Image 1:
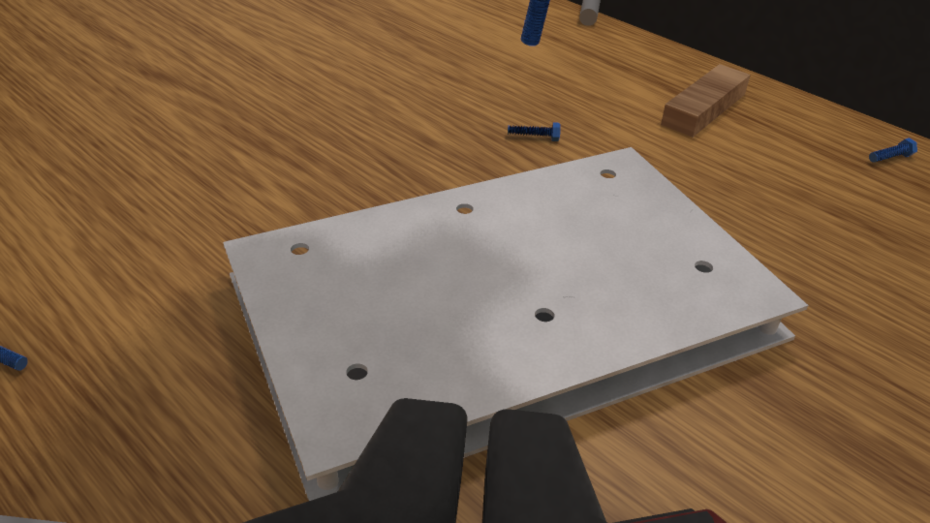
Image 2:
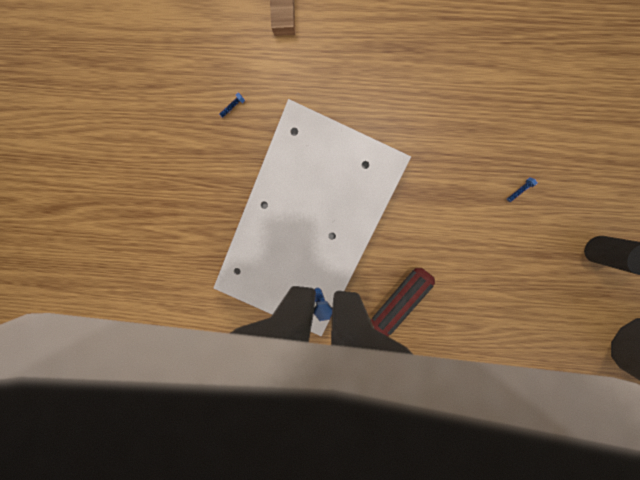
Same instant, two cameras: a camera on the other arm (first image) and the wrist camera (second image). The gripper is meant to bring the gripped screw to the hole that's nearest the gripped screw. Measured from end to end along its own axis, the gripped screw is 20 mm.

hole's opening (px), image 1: (544, 314)
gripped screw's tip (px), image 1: (529, 41)
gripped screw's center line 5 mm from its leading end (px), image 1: (535, 18)
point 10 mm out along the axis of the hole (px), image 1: (548, 287)
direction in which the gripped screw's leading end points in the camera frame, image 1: [-0.16, 0.67, 0.72]
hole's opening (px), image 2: (332, 236)
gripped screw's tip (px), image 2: (317, 291)
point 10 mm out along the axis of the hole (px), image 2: (331, 238)
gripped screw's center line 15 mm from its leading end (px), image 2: (322, 306)
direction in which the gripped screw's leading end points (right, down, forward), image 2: [-0.12, -0.19, 0.97]
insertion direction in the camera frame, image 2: [0.05, -0.18, 0.98]
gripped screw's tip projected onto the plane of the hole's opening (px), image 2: (324, 250)
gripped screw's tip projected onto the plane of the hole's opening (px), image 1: (504, 324)
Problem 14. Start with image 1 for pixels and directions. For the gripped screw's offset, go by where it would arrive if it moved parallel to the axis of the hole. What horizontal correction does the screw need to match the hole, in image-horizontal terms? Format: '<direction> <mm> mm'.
right 10.4 mm
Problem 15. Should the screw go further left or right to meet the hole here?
right
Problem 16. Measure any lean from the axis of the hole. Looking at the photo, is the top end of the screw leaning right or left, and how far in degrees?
Right, 8°
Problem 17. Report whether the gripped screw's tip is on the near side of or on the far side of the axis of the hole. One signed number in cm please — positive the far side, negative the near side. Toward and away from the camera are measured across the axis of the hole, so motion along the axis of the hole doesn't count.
-0.57
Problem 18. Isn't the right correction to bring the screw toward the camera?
No
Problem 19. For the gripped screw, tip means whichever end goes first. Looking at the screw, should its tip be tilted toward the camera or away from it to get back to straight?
toward
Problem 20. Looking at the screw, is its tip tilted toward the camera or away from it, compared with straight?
away
